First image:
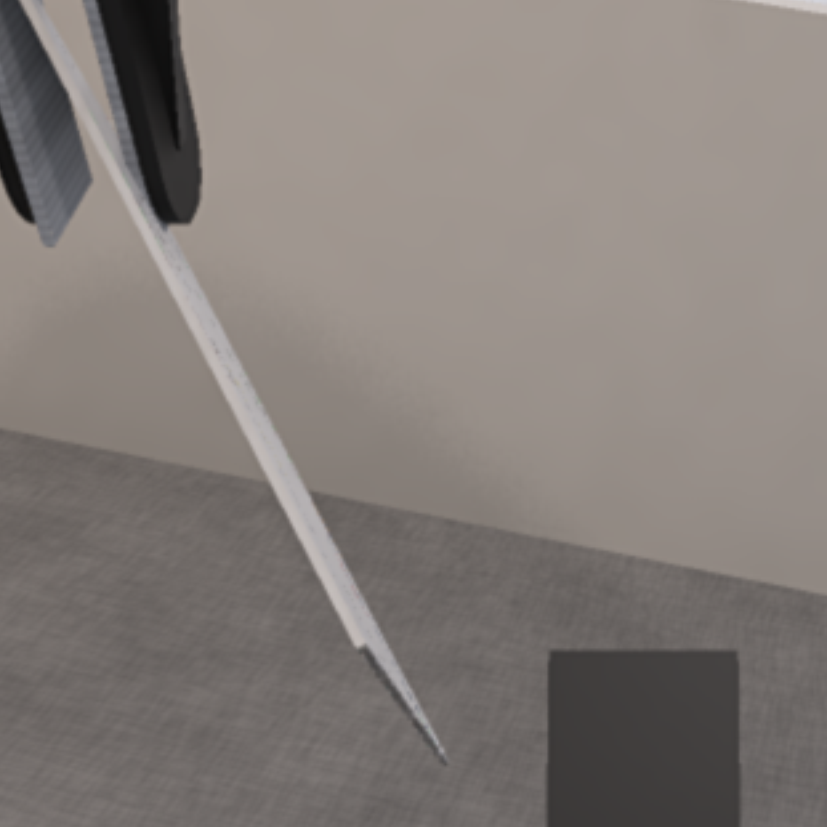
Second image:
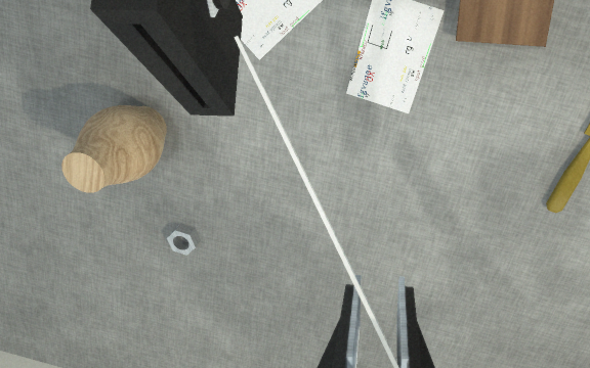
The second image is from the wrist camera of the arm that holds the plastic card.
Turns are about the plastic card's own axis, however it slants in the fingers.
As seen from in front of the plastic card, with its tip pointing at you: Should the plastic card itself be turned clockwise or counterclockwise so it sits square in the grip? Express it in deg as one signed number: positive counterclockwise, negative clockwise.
0
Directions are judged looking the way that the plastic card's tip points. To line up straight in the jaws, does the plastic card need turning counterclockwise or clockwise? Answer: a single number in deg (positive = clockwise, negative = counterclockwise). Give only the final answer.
0
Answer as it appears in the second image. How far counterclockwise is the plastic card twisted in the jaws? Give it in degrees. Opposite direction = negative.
0
